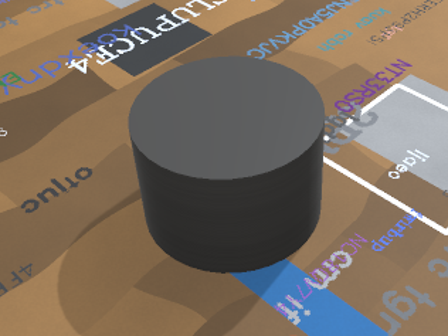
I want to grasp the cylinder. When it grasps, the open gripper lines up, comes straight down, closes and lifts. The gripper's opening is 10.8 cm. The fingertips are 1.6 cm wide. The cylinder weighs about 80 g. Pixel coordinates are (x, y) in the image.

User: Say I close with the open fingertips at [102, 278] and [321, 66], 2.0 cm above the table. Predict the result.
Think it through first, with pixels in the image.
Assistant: Way in: clear.
The fingers overlap it by 1.7 cm from their tips.
Width at the pads: 5.4 cm
Once gripped, the pads press on it head-on.
Weight: about 80 g
Center of mass: [230, 159], 0.0 cm horizontally from the middle of where it's gripped
The pads can hold that.
Answer: It's held firmly, and lifts cleanly.
